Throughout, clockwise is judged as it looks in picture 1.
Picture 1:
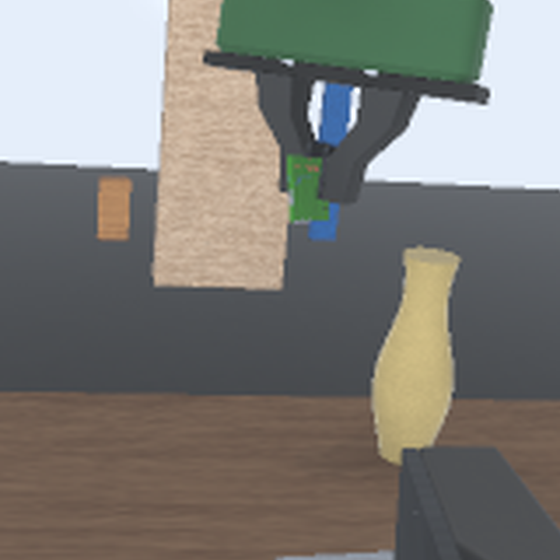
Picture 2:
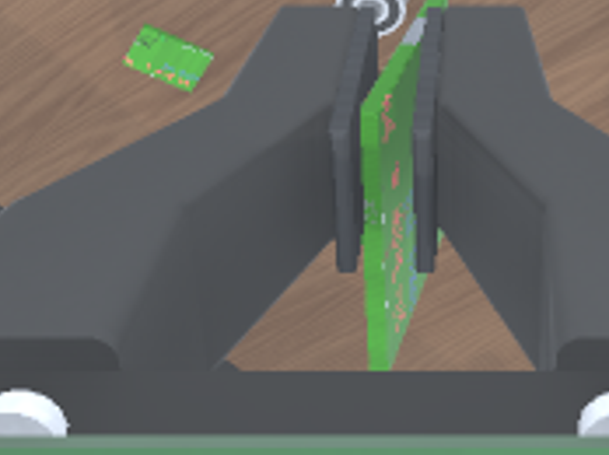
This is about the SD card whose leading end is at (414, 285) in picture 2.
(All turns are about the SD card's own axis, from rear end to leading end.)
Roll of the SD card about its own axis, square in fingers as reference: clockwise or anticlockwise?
Anticlockwise

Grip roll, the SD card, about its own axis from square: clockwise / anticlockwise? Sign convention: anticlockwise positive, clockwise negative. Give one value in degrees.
14
